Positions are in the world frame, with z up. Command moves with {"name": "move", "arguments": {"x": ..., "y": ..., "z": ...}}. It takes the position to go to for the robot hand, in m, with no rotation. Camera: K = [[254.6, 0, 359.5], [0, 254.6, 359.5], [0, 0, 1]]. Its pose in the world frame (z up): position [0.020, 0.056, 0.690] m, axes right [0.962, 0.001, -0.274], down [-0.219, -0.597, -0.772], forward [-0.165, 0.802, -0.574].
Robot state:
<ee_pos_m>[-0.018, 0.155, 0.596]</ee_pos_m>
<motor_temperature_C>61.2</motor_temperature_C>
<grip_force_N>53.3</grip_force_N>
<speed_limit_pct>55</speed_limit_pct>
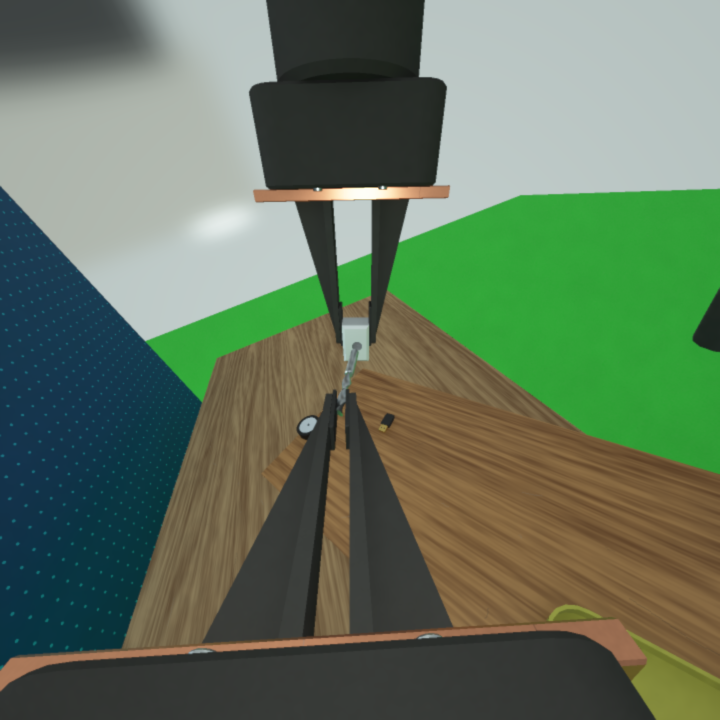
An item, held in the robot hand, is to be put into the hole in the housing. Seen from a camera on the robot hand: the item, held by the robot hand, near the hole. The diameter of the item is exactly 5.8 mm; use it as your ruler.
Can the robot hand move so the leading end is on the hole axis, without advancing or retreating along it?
{"name": "move", "arguments": {"x": -0.018, "y": 0.155, "z": 0.593}}
